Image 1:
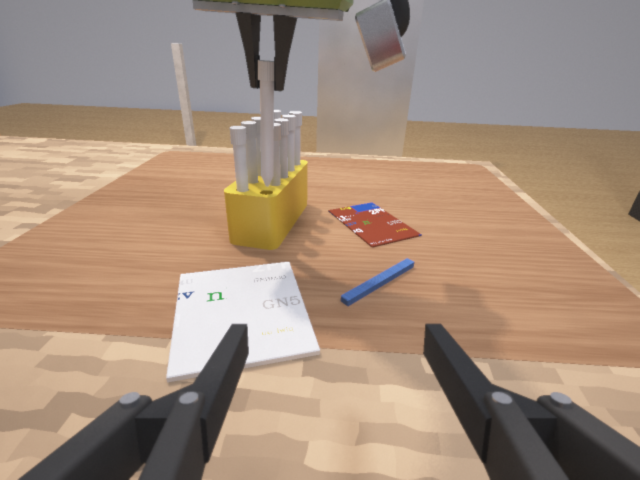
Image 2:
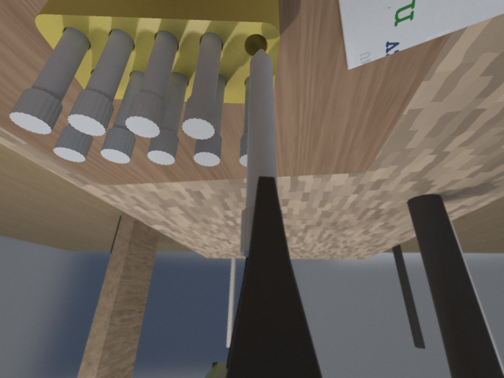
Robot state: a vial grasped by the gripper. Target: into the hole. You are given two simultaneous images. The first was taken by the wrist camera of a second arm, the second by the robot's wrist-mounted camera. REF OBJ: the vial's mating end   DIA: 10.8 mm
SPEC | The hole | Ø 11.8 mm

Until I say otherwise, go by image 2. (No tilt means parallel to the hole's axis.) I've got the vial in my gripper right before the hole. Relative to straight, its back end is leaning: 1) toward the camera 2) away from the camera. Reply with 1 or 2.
1

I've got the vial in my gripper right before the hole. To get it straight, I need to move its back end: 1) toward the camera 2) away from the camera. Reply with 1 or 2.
2

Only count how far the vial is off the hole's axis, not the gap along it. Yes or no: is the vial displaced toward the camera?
Yes

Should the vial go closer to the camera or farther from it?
Farther

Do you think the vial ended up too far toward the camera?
Yes

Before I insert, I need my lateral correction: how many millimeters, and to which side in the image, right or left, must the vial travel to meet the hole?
2.6 mm, left

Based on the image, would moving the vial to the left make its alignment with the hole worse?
No
